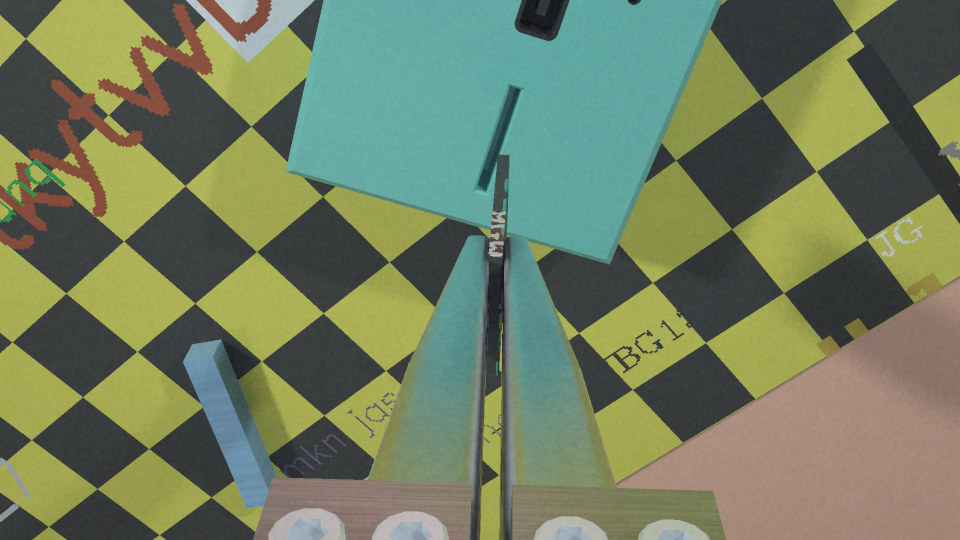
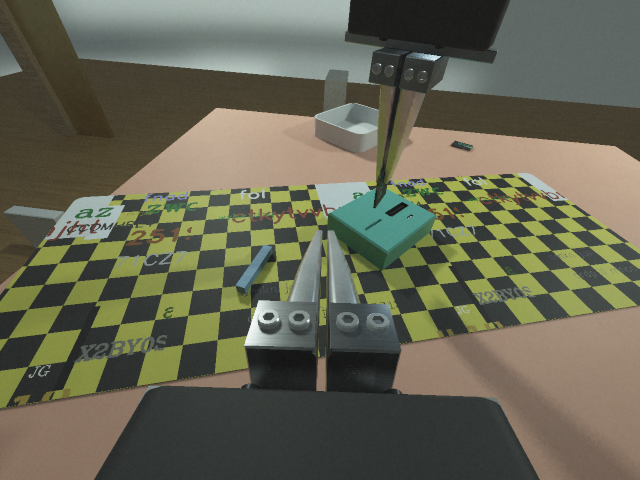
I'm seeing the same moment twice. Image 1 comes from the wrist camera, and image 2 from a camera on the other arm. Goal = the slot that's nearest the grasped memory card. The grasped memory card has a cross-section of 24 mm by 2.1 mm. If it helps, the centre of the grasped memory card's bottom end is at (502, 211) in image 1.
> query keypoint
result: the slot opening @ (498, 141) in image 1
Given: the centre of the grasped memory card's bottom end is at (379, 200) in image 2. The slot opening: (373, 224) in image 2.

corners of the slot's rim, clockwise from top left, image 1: (510, 86), (521, 90), (486, 193), (475, 190)
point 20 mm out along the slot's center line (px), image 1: (497, 180)
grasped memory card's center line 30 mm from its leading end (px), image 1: (494, 310)
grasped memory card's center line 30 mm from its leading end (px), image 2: (384, 172)
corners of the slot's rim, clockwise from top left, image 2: (364, 228), (380, 218), (382, 220), (366, 230)
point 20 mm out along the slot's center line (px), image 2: (377, 207)
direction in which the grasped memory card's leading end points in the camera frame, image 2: [0.03, 0.68, 0.73]
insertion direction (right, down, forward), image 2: [-0.05, 0.73, 0.68]
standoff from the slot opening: 30 mm
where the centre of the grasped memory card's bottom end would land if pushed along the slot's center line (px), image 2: (373, 225)
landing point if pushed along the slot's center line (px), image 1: (502, 151)

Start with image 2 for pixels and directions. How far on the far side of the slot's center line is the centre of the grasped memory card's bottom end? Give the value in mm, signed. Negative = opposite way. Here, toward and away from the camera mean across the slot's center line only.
-2

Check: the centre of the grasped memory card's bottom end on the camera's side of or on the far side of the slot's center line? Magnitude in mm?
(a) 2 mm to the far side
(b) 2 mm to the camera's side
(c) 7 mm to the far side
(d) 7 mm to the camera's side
b

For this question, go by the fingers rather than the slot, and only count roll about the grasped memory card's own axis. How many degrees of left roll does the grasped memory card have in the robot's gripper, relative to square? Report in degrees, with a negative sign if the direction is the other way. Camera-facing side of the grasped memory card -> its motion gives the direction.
0

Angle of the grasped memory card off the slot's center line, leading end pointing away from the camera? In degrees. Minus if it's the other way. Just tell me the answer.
5

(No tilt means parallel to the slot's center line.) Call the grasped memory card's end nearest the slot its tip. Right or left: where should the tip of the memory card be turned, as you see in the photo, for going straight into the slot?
left

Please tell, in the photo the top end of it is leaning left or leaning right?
left

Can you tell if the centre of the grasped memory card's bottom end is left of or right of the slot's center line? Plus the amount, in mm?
0 mm

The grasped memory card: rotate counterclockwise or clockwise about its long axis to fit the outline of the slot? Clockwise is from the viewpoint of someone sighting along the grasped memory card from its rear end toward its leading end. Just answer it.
clockwise

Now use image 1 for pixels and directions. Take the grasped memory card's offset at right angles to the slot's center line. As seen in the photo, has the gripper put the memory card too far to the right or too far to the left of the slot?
It has put it too far to the right.
